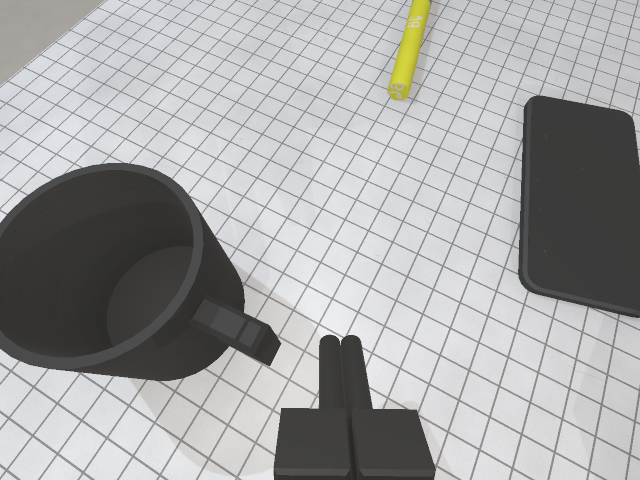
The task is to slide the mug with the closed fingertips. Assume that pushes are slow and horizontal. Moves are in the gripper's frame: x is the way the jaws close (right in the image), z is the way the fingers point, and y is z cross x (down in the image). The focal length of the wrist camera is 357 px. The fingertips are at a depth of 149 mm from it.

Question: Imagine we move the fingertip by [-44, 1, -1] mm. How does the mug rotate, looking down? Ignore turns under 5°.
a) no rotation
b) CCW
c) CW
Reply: c
